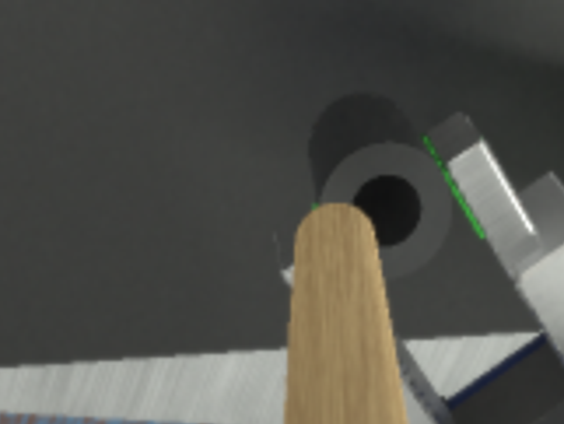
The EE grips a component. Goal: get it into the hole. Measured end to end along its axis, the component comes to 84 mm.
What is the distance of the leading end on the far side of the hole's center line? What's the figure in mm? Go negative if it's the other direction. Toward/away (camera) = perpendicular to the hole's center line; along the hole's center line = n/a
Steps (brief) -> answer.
Leading end at [335, 243], hole at [386, 210]
Gap along the axis ≈ 23.2 mm
Pushed straight in, it lands at [325, 193]
Its miss has a component of 36.8 px nearer to the camera
Scale that way ≈ 5.2 px/mm
Offset = 36.8 / 5.2 = 7.1 mm
Answer: -7.1
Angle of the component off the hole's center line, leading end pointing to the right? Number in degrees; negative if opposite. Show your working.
Leading end at [335, 243]
30 mm back along its center line: [340, 341]
If it were straight, that would be at [354, 342]
The difference has a component of 13.1 px to the left
At about 8.13 px/mm, that's 13.1 / 8.13 = 1.6 mm
Its tail end leans asin(1.6 / 30) = 3° that way, so its leading end points to the right
Answer: 3
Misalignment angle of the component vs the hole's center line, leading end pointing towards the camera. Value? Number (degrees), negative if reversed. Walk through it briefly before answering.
Leading end at [335, 243]
30 mm back along its center line: [340, 341]
If it were straight, that would be at [354, 342]
The difference has a component of 5.4 px nearer to the camera
At about 7.91 px/mm, that's 5.4 / 7.91 = 0.7 mm
Its tail end leans asin(0.7 / 30) = 1° that way, so its leading end points further from the camera
Answer: -1
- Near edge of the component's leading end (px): [324, 204]
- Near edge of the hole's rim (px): [376, 176]
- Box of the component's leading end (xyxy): [295, 202, 375, 284]
